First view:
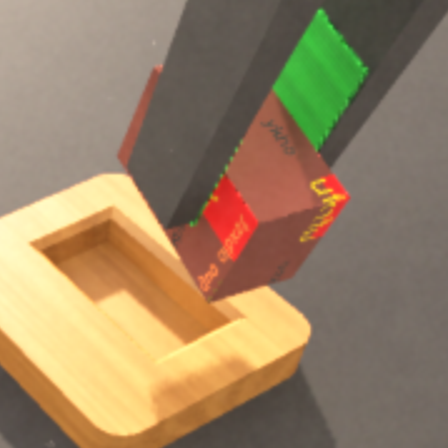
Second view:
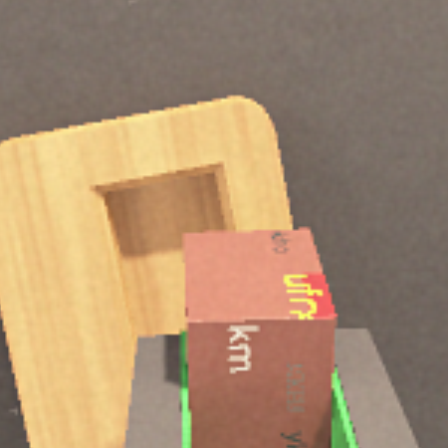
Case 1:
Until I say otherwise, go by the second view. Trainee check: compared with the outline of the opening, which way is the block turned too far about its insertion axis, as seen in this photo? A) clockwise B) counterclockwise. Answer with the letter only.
A

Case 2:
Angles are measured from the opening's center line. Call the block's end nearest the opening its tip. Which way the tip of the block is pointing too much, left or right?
It points too much to the left.

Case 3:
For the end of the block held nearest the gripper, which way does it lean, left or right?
right

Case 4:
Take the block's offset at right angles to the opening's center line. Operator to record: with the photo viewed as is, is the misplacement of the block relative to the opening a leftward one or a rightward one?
Rightward

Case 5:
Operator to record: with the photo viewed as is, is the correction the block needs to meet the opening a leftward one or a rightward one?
Leftward

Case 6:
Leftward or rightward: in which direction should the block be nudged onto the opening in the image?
Leftward

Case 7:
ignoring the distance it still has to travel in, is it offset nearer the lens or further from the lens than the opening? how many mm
further from the lens, 3.2 mm

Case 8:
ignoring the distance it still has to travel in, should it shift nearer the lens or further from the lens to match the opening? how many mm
nearer the lens, 3.2 mm

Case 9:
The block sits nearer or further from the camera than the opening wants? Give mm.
Further, 3.2 mm.

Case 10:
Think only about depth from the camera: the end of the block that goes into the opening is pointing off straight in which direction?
Toward the camera

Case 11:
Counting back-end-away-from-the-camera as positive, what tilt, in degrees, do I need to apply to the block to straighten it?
-13 degrees
